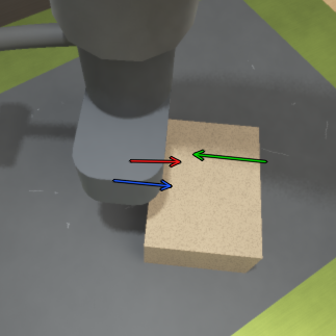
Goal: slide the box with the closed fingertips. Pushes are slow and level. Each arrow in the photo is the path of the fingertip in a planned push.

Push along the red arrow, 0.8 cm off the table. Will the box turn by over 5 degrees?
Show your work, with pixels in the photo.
The push goes from (130, 161) to (179, 161).
In the photo, it goes mostly right.
The center of mass is at (201, 195). Projected to the push's height, it's at (198, 203).
The push's line passes above the center of mass.
Pushing right, above the center of mass, turns it clockwise.
Answer: Yes.
